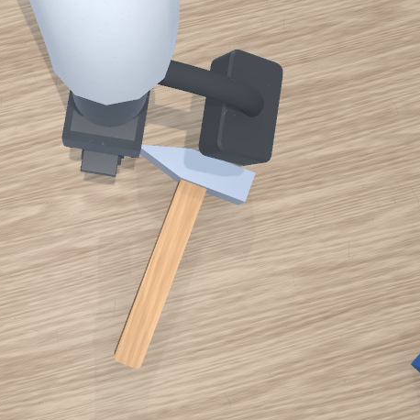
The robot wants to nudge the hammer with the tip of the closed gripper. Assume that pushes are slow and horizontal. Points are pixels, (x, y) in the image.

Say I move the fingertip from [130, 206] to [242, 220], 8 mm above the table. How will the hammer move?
It slides, and turns counterclockwise by about 75° (seen from above).

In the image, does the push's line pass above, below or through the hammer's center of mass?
Below it

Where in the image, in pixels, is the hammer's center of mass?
[197, 181]
